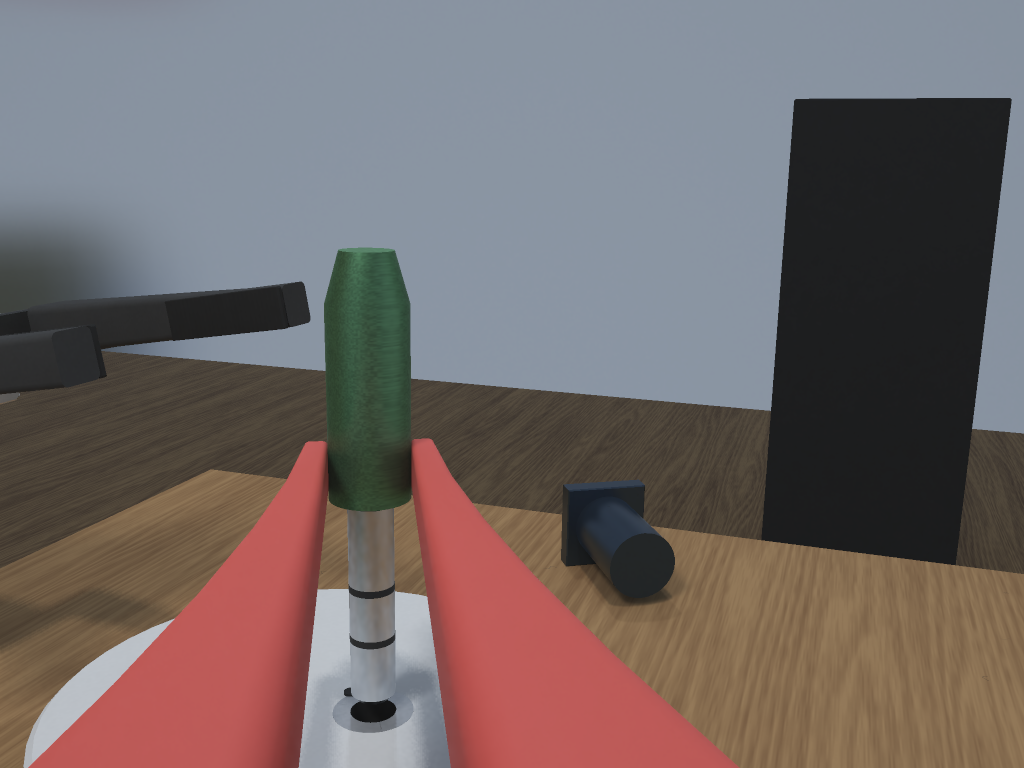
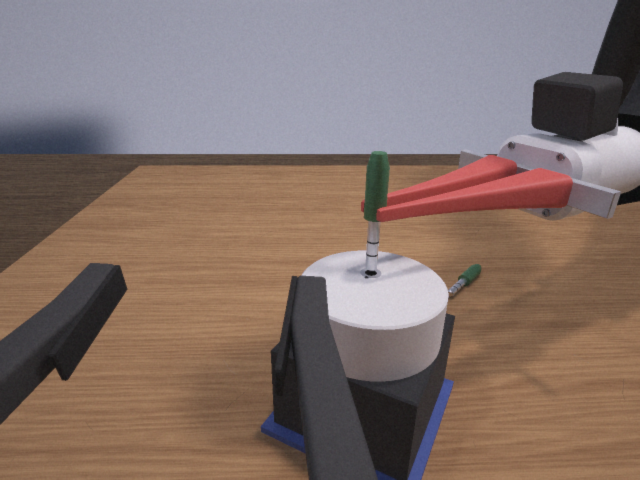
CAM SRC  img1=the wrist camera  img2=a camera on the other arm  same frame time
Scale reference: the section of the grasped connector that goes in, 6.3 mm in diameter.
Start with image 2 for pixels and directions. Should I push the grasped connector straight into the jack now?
Yes. It's lined up and straight, so slide it straight in.
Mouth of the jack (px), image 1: [373, 710]
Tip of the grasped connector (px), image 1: [373, 696]
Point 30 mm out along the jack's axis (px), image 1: [370, 512]
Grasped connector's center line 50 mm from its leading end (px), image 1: [368, 353]
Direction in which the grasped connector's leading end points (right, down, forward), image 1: [-0.02, 0.98, 0.22]
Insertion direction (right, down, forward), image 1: [-0.02, 0.98, 0.22]
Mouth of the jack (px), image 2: [370, 272]
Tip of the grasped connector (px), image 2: [371, 269]
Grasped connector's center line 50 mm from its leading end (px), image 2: [377, 180]
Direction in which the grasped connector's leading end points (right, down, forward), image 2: [-0.01, 0.91, 0.42]
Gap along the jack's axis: 2 mm
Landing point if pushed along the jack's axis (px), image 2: [370, 272]
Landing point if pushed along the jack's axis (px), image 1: [373, 710]

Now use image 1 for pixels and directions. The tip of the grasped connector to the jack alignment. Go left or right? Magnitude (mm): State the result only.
0 mm
